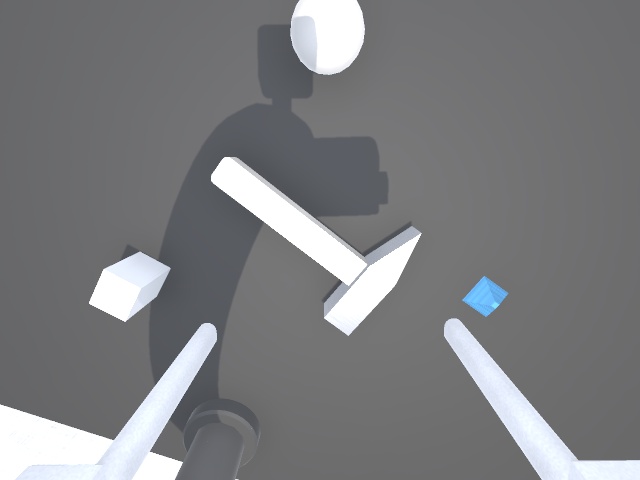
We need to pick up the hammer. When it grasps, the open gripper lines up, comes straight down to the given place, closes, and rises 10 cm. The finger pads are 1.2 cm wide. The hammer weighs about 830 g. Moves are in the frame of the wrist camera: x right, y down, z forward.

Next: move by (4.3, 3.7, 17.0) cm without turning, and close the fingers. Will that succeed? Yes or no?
No

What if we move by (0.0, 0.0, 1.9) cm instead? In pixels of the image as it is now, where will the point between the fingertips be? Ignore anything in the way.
(328, 318)

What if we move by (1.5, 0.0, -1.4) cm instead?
(365, 339)
